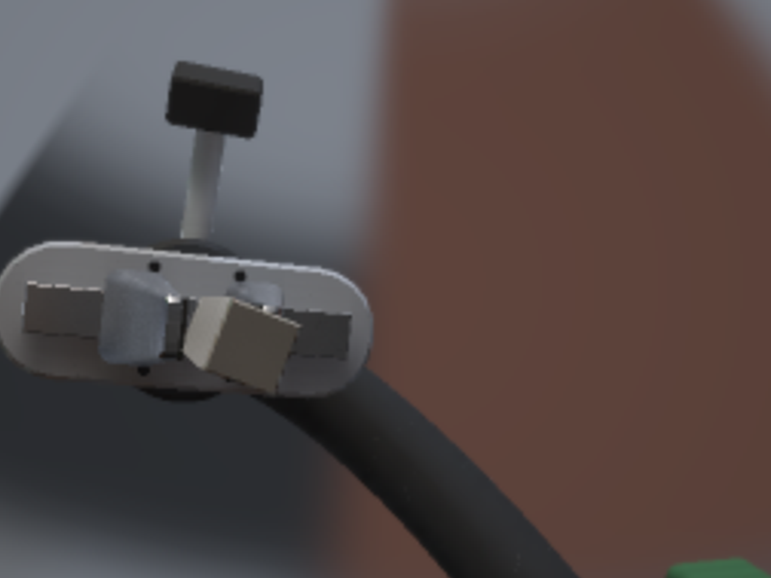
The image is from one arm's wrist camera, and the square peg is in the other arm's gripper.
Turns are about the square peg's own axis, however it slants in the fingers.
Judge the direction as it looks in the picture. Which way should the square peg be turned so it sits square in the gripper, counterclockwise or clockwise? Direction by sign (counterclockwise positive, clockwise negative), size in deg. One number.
16
